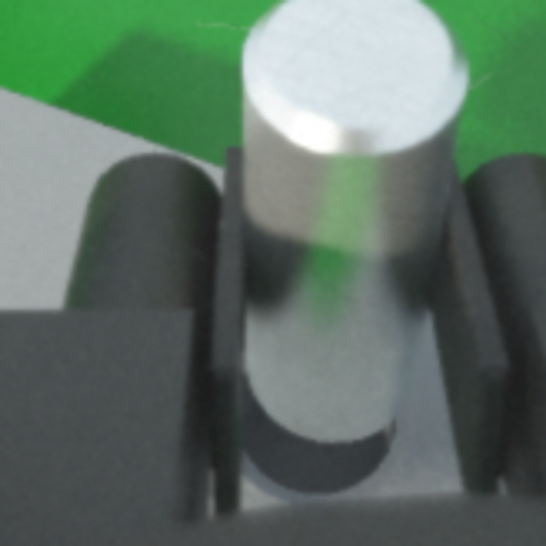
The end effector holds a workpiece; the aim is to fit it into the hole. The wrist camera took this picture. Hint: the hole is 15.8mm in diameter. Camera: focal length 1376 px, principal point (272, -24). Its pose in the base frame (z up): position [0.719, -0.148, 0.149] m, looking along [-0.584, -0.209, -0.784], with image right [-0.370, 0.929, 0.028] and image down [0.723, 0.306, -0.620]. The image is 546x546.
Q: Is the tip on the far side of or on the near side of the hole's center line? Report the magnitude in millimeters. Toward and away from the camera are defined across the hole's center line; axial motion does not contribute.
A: 0.2 mm to the far side

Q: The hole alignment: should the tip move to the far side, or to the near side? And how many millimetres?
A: 0.2 mm to the near side

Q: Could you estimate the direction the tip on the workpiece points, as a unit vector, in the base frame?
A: [0.08, 0.05, -1.00]

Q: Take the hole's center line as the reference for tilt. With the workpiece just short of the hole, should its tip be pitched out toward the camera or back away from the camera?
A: Back away from the camera

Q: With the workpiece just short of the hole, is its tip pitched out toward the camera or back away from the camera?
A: Out toward the camera

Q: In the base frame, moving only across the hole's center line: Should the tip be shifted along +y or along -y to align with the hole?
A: -y

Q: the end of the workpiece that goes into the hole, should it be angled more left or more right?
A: left

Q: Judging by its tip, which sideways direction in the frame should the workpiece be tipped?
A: Left

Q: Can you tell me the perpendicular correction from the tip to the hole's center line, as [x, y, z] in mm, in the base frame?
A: [0.4, -0.8, 0.0]
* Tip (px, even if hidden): (331, 366)
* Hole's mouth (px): (316, 405)
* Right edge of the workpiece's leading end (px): (402, 377)
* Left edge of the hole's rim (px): (235, 391)
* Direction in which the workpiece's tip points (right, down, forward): [-0.01, 0.69, 0.73]
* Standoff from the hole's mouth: 9.2 mm
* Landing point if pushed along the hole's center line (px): (325, 405)
